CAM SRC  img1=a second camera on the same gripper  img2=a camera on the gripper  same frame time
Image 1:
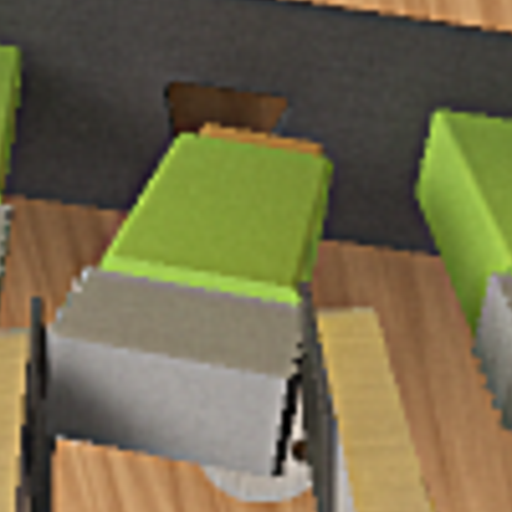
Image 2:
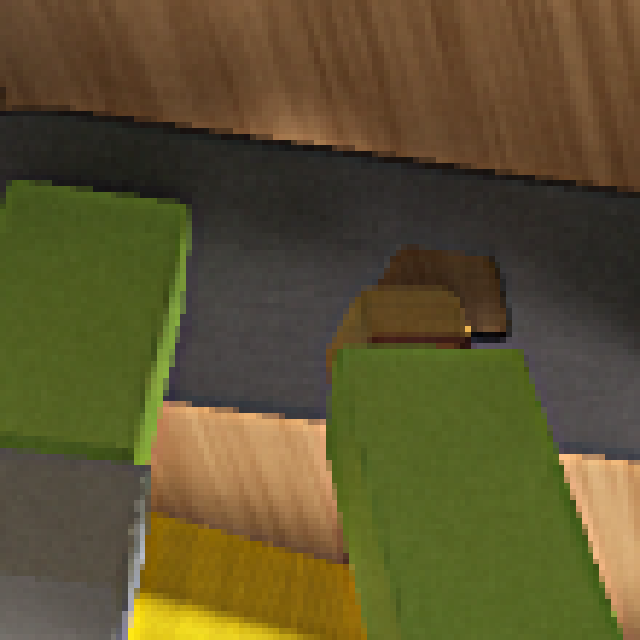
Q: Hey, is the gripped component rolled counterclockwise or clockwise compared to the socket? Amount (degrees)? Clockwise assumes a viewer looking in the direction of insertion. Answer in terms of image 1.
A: Counterclockwise, 1.7 deg
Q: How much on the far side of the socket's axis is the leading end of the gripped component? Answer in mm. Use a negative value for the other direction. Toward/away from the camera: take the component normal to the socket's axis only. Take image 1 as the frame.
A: 2.4
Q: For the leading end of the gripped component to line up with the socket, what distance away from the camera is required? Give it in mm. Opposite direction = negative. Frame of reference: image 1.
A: -2.4
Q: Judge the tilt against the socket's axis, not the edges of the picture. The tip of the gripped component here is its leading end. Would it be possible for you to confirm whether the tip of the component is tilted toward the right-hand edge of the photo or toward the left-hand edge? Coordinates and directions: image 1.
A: It is tilted toward the right-hand edge.
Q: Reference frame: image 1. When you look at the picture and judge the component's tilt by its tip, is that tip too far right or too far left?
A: The tip is too far right.
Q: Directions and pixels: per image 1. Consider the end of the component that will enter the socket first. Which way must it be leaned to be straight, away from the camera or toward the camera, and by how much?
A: Toward the camera, 8.1°
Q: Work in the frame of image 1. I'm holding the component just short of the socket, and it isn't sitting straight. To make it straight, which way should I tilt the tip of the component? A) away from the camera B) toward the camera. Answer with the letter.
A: B
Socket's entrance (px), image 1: (223, 125)
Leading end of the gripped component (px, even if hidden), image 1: (258, 167)
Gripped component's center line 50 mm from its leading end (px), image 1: (201, 309)
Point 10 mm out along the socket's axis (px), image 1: (228, 154)
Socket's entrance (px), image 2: (440, 293)
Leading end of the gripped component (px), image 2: (401, 324)
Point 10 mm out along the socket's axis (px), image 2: (440, 342)
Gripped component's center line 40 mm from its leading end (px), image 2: (480, 604)
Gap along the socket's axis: 9.7 mm
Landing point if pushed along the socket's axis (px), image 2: (403, 278)
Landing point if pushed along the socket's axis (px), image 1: (253, 138)
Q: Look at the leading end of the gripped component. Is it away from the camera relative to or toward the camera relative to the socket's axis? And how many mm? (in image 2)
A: Toward, 1.6 mm
